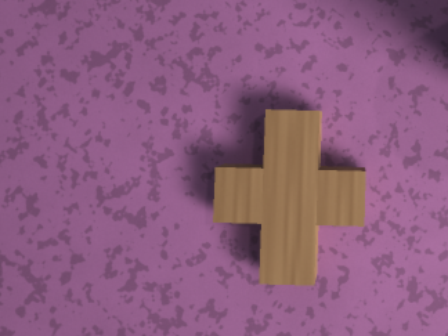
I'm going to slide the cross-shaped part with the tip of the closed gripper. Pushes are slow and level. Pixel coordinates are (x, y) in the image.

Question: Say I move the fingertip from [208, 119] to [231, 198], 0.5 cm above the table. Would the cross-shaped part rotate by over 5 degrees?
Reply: Yes.
